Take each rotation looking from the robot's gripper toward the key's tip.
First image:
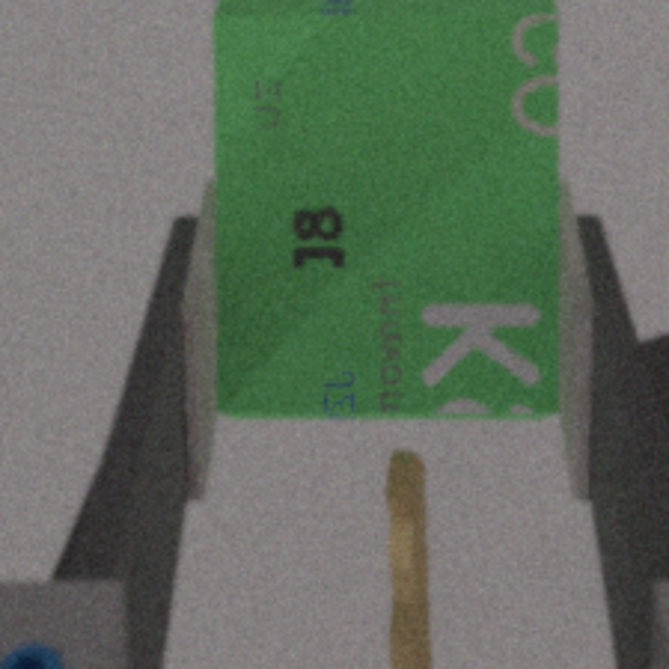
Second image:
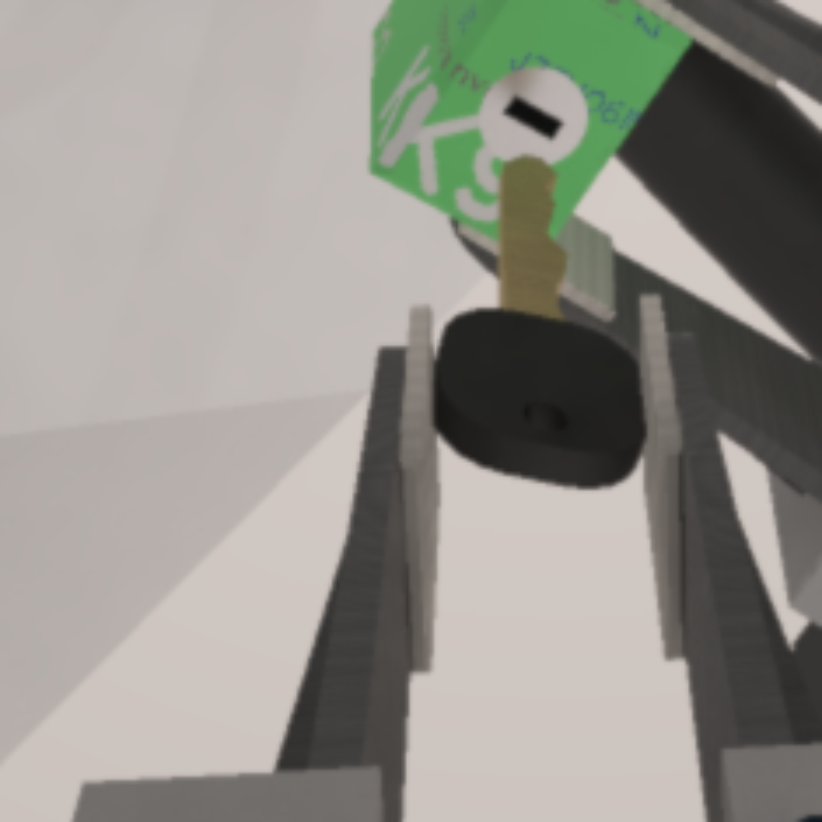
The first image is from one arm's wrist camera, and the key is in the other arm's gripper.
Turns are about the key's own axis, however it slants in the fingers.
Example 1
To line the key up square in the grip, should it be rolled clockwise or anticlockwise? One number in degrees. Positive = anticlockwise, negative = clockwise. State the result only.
+16.1
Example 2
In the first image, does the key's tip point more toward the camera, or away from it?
Toward
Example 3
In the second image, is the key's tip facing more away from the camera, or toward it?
Away
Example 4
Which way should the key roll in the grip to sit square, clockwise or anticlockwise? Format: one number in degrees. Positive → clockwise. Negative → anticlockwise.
-16.1
